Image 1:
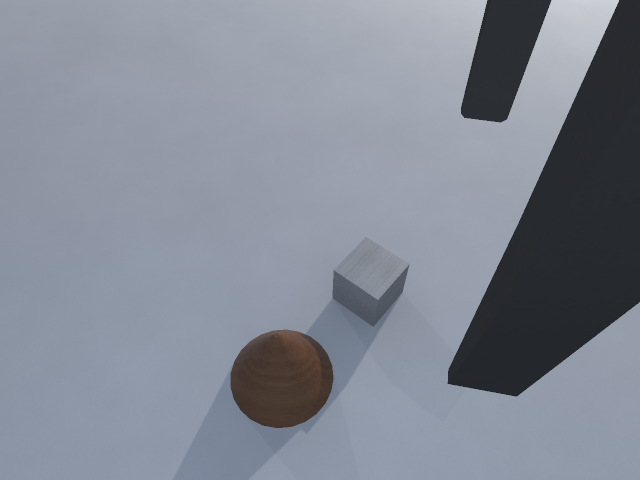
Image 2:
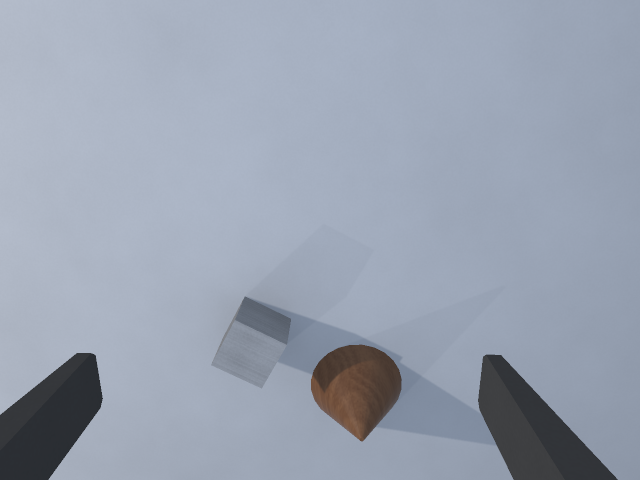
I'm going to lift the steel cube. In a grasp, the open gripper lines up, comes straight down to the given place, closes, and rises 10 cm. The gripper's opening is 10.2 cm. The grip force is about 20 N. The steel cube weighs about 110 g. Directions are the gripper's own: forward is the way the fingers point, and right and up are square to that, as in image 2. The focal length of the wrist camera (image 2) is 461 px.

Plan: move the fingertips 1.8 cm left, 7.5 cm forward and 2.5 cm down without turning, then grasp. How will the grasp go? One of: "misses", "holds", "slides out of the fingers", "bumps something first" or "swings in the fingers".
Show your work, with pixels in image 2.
Open fingertips: [148, 329] and [379, 329]
Their height above the table: 1.4 cm
Way in: clear.
The fingers overlap it by 1.0 cm from their tips.
Width at the pads: 3.0 cm
Once gripped, the pads press on it about 10° from head-on.
Weight: about 110 g
Center of mass: [253, 340], 0.6 cm horizontally from the middle of where it's gripped
The pads can hold that.
Answer: holds

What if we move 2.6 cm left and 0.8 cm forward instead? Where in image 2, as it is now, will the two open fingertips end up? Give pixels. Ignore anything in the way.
[23, 360] and [380, 362]

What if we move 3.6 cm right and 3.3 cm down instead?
[239, 476] and [596, 478]

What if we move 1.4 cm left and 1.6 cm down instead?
[57, 427] and [423, 429]

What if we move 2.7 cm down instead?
[112, 458] and [471, 461]
